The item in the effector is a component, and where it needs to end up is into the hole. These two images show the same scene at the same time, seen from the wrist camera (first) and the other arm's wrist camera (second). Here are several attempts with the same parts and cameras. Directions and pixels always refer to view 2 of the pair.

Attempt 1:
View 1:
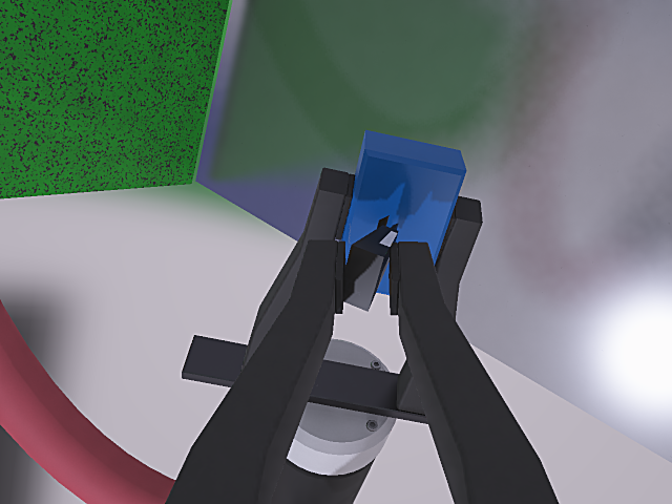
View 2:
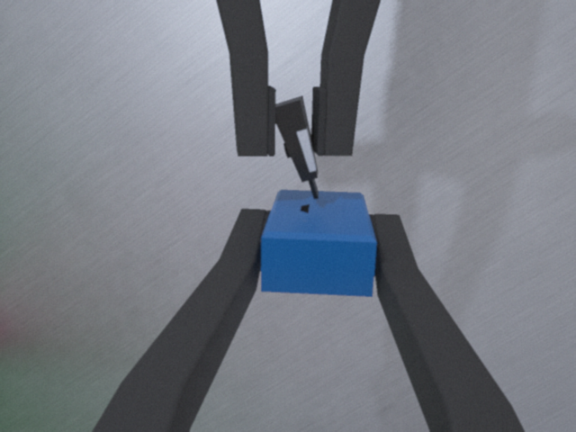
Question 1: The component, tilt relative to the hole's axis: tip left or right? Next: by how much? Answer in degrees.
Right, 19°
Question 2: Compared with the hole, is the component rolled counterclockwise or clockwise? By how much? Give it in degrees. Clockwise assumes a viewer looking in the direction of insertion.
0°
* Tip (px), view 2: (316, 196)
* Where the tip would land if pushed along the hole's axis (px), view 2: (315, 207)
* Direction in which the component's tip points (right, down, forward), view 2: [0.30, 0.92, 0.25]
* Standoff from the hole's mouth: 3.6 mm

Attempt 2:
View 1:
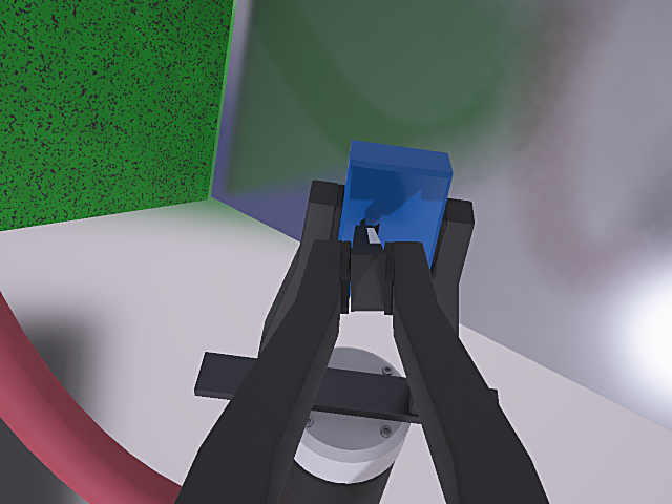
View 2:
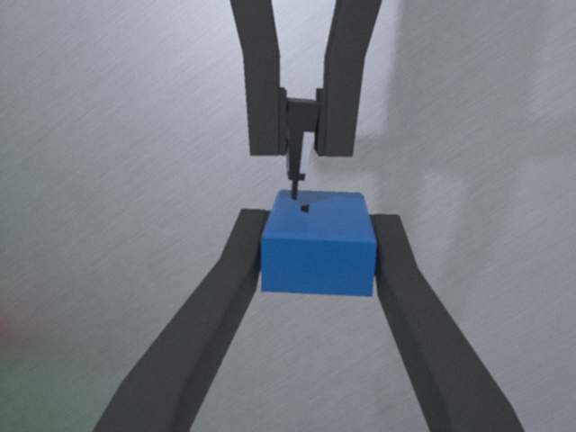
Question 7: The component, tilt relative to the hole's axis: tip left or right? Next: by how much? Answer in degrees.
Left, 4°
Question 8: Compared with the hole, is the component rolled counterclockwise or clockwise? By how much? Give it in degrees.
Counterclockwise, 7°
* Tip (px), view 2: (293, 197)
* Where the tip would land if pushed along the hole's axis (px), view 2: (293, 204)
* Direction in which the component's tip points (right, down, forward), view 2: [-0.09, 0.96, 0.27]
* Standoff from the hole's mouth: 2.5 mm

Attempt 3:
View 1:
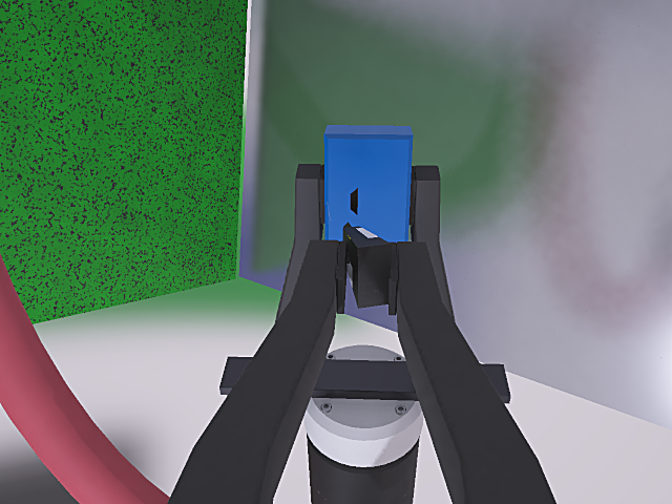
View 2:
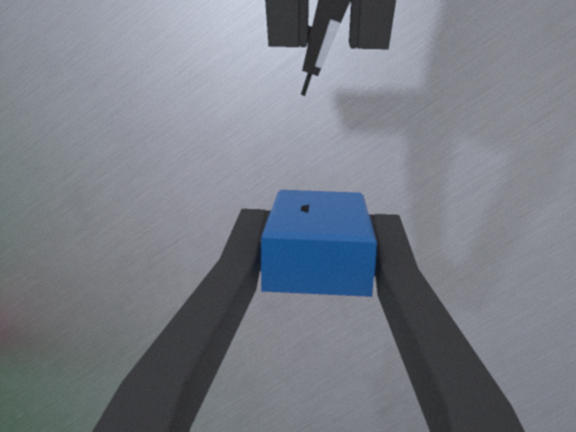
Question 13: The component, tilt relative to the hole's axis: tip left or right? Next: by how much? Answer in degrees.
Left, 17°
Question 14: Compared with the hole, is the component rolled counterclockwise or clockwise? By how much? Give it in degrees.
Counterclockwise, 1°
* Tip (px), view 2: (302, 94)
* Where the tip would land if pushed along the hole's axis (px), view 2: (299, 207)
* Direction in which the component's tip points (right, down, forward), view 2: [-0.31, 0.90, 0.31]
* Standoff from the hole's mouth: 35.0 mm

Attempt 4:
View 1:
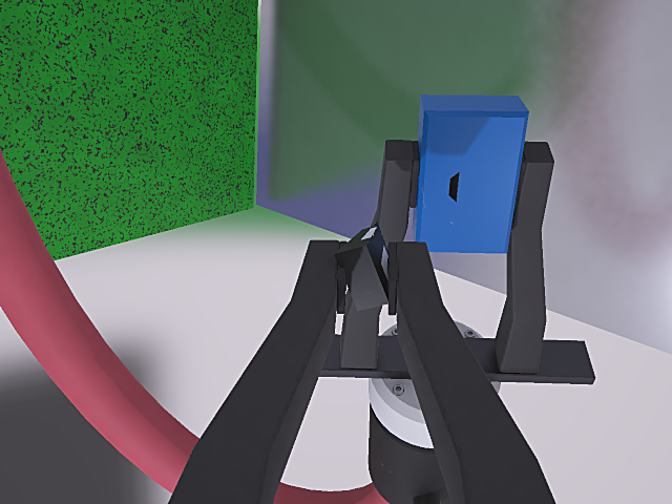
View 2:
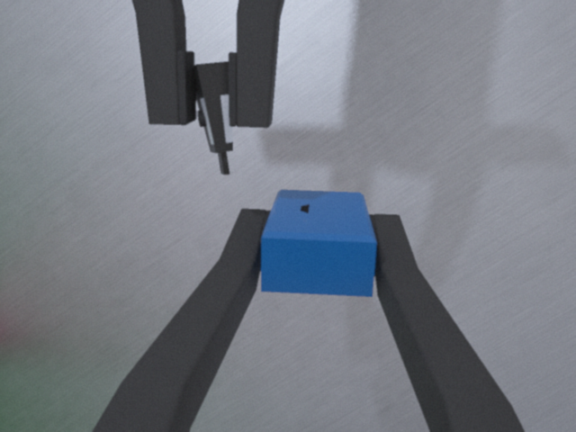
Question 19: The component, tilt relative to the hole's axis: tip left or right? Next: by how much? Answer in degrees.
Right, 8°
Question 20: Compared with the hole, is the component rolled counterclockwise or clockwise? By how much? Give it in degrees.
Counterclockwise, 22°
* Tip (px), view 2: (224, 174)
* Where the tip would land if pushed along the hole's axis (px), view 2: (225, 214)
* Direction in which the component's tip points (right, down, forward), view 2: [0.13, 0.97, 0.19]
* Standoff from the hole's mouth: 12.5 mm
